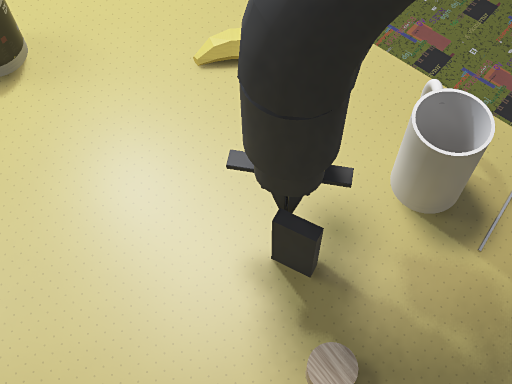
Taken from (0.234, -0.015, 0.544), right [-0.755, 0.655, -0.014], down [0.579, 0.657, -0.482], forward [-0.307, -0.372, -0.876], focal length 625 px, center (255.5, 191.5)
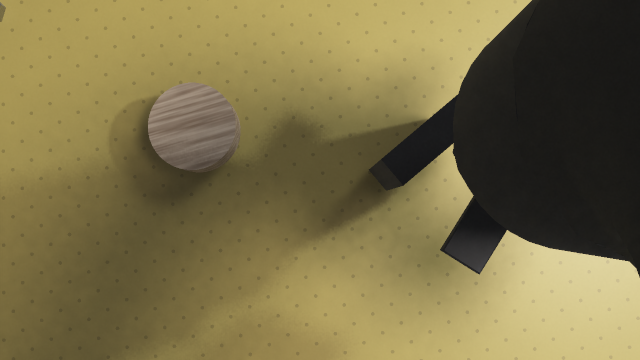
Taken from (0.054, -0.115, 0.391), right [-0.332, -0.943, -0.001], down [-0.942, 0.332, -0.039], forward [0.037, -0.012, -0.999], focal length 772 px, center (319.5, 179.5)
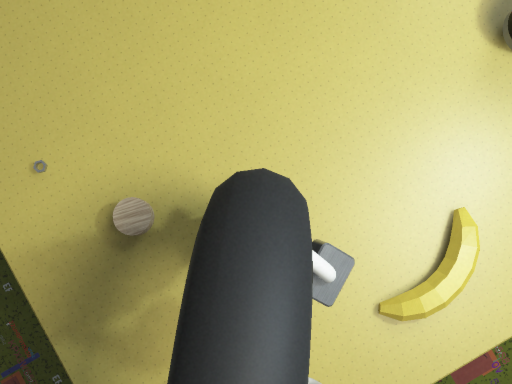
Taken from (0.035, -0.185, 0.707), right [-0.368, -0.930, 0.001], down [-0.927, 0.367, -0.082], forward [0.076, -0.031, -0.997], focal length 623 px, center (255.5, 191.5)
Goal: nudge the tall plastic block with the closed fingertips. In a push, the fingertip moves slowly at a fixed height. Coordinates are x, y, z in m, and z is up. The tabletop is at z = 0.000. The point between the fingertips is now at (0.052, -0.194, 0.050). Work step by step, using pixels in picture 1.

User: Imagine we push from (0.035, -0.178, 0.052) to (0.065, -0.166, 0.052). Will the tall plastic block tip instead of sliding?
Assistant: Center of mass: (295, 244)
Path: (312, 209) to (296, 238)
The push is 0.052 m up, and the edge of the base is 0.007 m past the center of mass.
Tipping takes table friction over about 0.1, and most tables have more.
Answer: Yes.
